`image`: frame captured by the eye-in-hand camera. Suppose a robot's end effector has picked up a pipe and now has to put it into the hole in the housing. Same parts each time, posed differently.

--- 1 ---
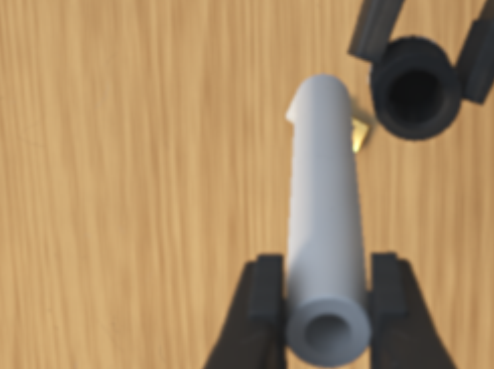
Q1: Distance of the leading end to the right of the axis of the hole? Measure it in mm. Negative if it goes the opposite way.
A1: -25.9
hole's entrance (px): (417, 98)

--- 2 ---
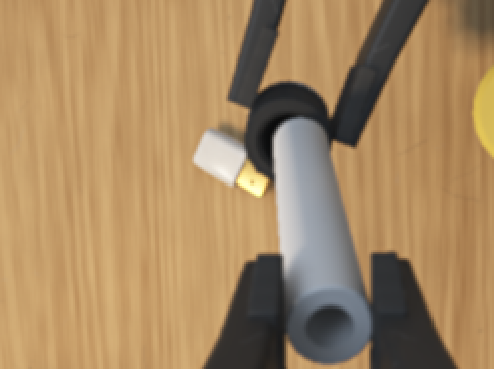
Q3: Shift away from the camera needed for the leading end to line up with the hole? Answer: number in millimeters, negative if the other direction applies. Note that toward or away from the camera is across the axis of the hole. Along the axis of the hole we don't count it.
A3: -0.5
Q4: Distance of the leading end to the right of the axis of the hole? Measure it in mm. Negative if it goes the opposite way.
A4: 3.6
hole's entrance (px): (288, 142)

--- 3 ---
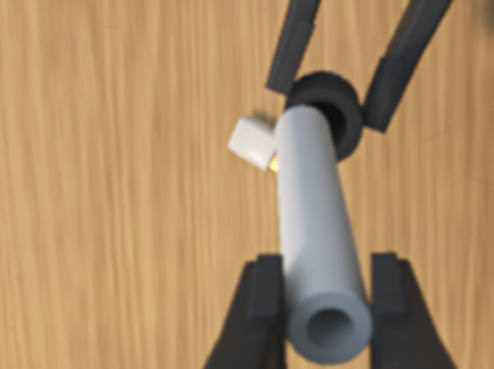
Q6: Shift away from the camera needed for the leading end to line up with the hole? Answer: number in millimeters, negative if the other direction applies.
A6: 5.0
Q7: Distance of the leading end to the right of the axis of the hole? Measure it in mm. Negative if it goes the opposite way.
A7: -5.9
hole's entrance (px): (322, 127)

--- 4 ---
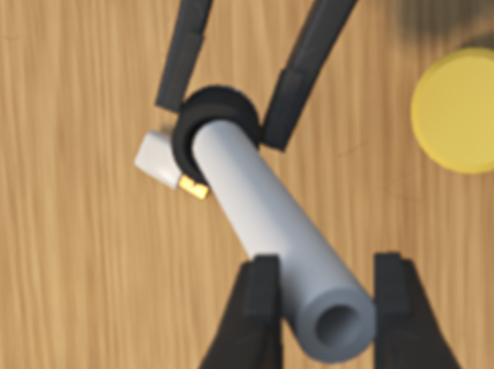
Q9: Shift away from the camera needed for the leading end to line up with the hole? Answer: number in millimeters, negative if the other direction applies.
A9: 0.6
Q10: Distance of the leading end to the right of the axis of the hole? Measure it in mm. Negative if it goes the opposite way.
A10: 1.6
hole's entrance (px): (215, 146)

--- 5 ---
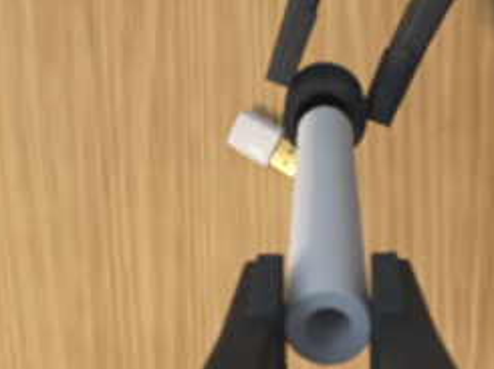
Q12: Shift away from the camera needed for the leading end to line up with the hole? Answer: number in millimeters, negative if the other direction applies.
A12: 0.0
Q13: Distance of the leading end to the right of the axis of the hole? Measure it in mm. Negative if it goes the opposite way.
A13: 0.0
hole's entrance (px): (324, 120)

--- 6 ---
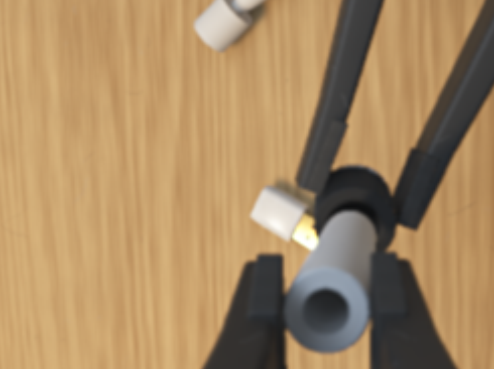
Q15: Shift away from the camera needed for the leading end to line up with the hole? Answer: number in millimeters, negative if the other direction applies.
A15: 1.8
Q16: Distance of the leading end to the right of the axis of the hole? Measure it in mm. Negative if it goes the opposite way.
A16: -1.9
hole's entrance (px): (355, 227)

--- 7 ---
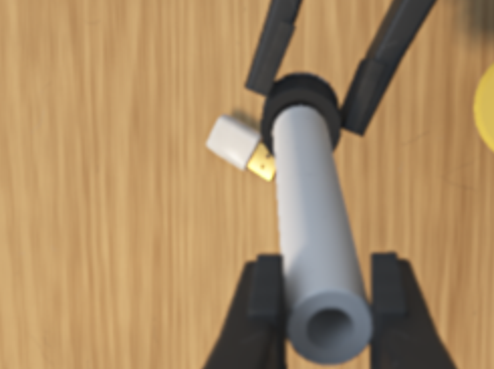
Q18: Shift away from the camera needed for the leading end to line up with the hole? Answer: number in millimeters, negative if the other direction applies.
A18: 5.5
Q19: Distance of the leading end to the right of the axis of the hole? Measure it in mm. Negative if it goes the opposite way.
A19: -0.1
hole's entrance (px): (300, 129)
